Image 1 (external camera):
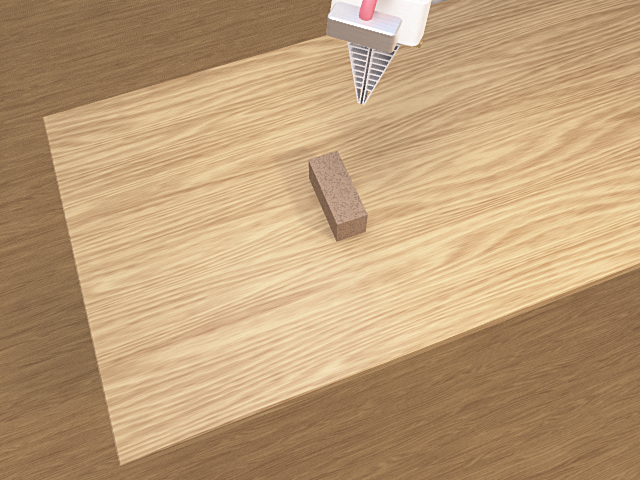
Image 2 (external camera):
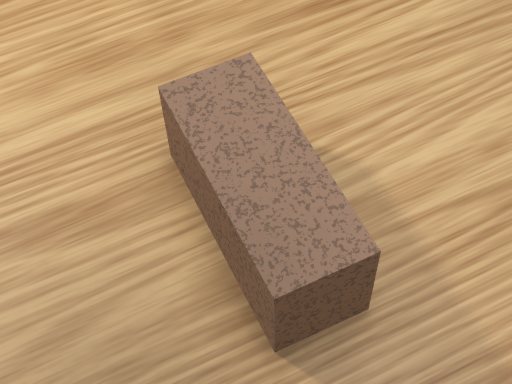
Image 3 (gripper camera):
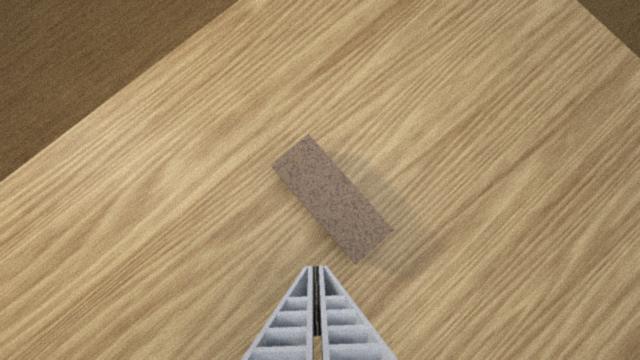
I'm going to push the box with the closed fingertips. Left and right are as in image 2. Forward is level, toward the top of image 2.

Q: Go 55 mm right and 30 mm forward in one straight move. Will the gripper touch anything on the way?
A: No
